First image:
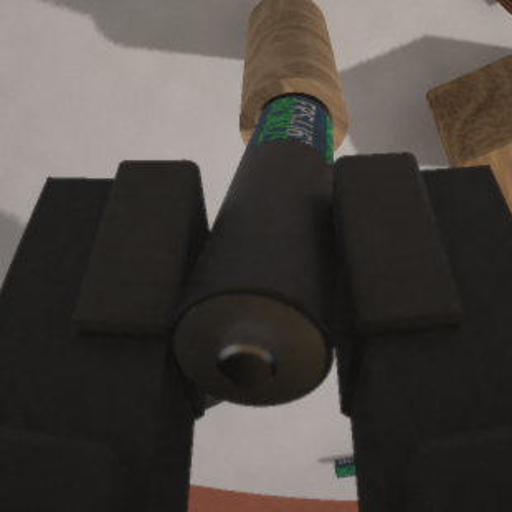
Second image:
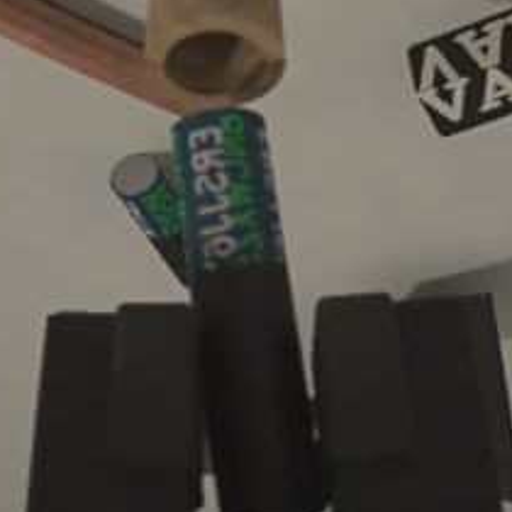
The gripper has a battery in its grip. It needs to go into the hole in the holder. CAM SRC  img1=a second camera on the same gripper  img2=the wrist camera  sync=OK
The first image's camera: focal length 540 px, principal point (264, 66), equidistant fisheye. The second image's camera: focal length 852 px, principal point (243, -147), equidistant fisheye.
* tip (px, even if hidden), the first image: (294, 132)
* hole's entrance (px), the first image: (293, 125)
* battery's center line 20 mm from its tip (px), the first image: (282, 195)
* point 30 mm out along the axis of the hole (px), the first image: (304, 286)
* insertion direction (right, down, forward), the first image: [0.01, -0.47, 0.88]
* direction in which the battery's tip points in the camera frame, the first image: [0.11, -0.20, 0.97]
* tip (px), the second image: (217, 122)
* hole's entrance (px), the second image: (214, 65)
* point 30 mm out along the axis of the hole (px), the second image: (217, 306)
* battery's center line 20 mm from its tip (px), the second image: (241, 297)
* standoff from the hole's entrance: 6 mm
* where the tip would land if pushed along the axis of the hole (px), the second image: (217, 81)
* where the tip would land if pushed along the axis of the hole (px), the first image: (292, 108)
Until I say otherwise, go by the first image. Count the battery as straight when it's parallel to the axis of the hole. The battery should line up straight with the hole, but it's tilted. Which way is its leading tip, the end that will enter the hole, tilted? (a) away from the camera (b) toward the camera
a
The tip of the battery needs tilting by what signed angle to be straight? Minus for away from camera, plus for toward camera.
+17°
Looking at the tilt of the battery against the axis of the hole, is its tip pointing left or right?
right
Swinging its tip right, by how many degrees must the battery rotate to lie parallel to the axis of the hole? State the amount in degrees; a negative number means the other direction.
-5
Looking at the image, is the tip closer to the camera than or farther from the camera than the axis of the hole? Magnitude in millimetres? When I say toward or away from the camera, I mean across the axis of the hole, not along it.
3 mm closer
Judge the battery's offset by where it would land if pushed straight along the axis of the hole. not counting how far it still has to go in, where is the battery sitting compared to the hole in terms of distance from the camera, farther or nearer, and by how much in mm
nearer, 3 mm
